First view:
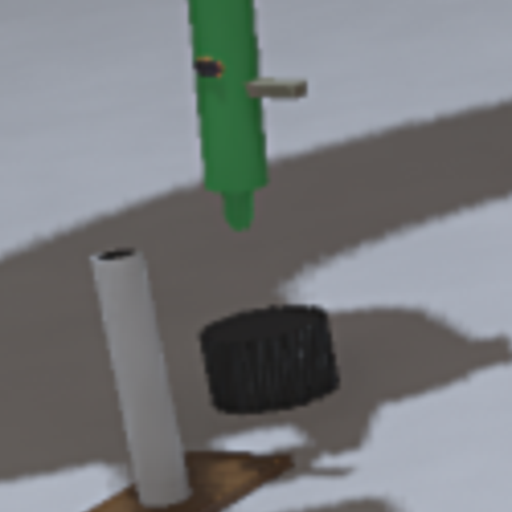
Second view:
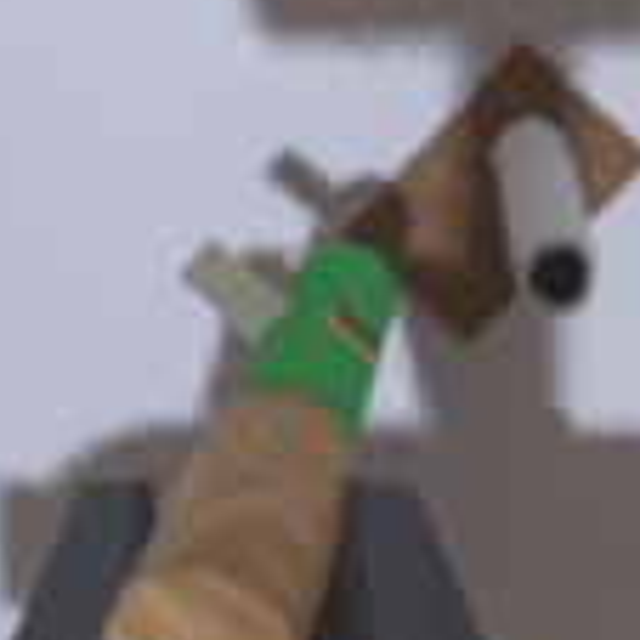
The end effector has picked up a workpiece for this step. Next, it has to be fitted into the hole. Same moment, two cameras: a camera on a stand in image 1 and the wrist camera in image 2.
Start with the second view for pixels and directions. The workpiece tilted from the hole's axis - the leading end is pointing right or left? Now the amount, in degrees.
5° right

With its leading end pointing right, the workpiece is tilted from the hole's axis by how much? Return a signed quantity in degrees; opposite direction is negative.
5

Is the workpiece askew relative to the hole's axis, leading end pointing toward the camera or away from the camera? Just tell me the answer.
Away

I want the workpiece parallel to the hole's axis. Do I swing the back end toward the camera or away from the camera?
Away
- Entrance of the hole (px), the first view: (116, 254)
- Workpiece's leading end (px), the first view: (240, 228)
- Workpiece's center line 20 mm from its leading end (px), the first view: (231, 123)
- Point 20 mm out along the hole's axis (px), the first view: (95, 150)
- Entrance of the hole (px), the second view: (560, 277)
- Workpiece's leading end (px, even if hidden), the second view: (351, 273)
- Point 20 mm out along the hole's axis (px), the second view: (576, 346)
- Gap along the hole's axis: 0 mm
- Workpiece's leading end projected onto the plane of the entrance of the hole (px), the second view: (351, 272)
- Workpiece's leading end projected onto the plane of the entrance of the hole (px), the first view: (240, 230)

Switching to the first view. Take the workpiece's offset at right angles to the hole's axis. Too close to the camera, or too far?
Too far.

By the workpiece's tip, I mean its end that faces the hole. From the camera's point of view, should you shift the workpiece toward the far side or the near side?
The near side
